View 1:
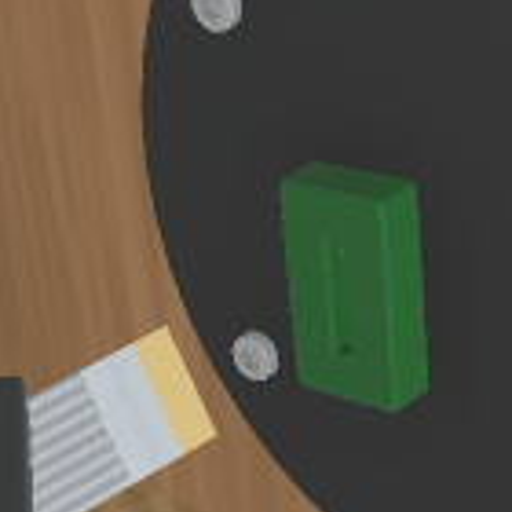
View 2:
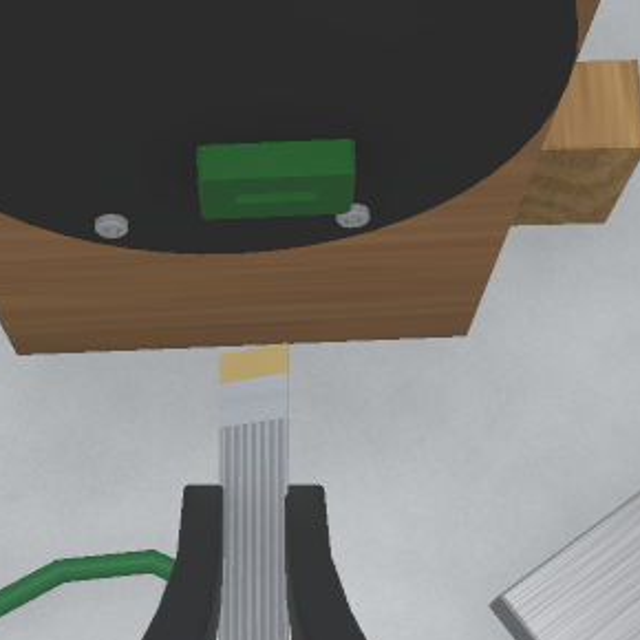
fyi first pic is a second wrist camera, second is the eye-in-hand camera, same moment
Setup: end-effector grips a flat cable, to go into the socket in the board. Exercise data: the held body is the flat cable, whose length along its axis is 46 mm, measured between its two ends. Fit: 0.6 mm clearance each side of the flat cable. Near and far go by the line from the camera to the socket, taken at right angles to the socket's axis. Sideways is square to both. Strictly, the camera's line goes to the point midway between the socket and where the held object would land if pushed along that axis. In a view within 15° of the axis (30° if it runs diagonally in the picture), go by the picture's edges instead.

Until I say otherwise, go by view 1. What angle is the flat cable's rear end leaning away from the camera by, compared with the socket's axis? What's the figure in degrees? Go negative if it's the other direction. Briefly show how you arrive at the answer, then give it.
If it were straight, the flat cable would be seen about 51° from end-on
It's seen about 52° from end-on
Its rear end leans 52 - 51 = 1° away from the camera, so its leading end points towards the camera
=> 1
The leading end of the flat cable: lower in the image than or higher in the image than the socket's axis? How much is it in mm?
Higher, 1.2 mm
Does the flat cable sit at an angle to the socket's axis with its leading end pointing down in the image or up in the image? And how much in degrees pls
Down, 3 deg
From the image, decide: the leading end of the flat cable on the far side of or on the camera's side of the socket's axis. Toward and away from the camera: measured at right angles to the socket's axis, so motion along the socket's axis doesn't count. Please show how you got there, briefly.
View 1: leading end at (190, 380), socket at (336, 299)
View 2: leading end at (253, 349), socket at (276, 197)
Let g be the gap along the axis, d the offset away from view 1's camera, and s the offset downward in view 1
s ≈ -1.2 mm
In view 1 it looks 13.6 mm out along the axis: 0.72 g + 0.69 d = 13.6
In view 2 it looks -4.0 mm across the axis (right is positive): 0.6 d + 0.8 s = -4.0
Solving: g = 23.7 mm, d = -5.1 mm
=> Camera's side
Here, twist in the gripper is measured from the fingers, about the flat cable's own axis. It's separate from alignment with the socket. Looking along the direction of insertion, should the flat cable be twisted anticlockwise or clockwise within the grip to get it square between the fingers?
clockwise
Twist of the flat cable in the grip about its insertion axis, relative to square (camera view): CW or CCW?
CCW
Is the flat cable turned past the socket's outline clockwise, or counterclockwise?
counterclockwise
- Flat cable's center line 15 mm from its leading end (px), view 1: (59, 454)
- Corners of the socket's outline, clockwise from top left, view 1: (324, 241), (339, 244), (349, 356), (334, 352)
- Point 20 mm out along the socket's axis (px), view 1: (194, 395)
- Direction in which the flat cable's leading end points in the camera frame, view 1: [0.74, -0.42, 0.52]
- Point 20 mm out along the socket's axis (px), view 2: (283, 332)
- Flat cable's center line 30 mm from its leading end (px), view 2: (253, 576)
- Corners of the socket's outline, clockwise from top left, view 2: (235, 196), (317, 192), (317, 198), (235, 202)
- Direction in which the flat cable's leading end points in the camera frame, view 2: [0.00, -0.98, 0.19]
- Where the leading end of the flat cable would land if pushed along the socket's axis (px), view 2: (246, 186)
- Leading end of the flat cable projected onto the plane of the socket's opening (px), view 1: (362, 266)
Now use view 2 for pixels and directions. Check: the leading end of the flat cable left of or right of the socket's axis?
Left
